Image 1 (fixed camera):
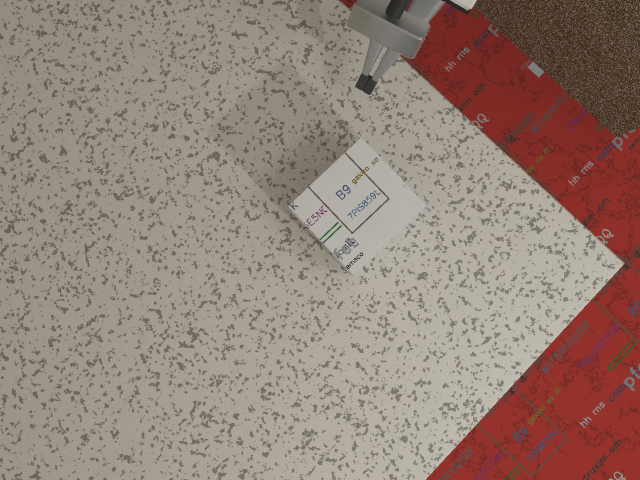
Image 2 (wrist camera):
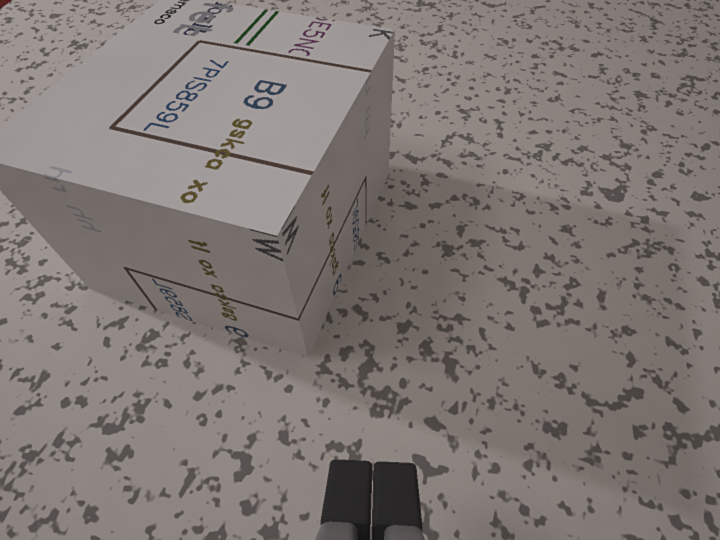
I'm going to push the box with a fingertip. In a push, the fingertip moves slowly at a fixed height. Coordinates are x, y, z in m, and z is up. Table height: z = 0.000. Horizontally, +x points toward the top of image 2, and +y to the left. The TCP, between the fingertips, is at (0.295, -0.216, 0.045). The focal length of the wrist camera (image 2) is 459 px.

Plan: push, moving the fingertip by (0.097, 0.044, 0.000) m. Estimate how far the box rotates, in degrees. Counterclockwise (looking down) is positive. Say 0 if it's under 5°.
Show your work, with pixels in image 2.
The push goes from (372, 476) to (236, 164).
In image 2, it goes mostly up.
The center of mass is at (233, 166). Projected to the push's height, it's at (225, 140).
The push's line passes through the center of mass.
Pushing up, through the center of mass, slides it with almost no turn.
Answer: 0

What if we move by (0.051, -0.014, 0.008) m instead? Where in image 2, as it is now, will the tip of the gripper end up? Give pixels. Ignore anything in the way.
(423, 257)

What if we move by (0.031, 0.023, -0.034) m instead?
(297, 391)

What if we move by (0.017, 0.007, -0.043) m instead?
(348, 448)

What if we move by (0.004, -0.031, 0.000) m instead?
(517, 454)

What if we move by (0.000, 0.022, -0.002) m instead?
(268, 478)

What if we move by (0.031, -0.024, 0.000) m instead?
(466, 341)
